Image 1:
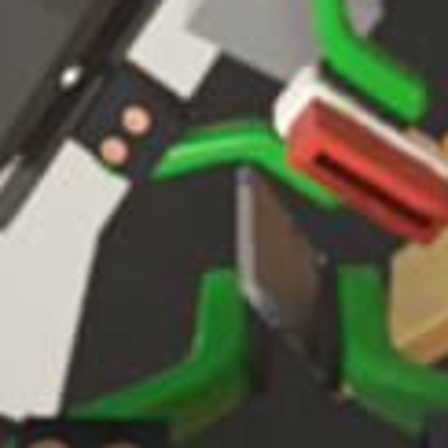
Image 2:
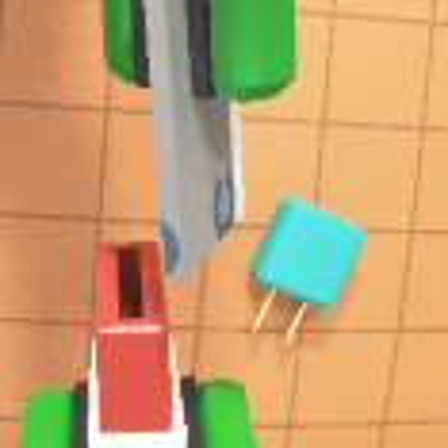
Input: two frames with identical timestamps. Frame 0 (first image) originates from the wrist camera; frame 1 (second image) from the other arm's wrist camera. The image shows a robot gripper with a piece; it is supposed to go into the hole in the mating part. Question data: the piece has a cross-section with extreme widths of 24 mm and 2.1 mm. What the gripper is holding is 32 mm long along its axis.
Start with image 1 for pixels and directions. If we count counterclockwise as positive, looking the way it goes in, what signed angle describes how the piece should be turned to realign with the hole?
22°

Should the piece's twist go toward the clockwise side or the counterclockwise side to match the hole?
counterclockwise

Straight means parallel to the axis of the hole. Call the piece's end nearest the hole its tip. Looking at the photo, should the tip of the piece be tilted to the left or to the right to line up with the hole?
To the right.

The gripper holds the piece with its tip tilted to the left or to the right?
The tip is tilted to the left.

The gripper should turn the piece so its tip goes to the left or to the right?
So the tip goes to the right.

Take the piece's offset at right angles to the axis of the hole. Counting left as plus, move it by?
-15.0 mm

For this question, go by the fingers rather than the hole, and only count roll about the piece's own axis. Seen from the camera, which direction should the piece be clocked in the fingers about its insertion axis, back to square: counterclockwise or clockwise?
clockwise
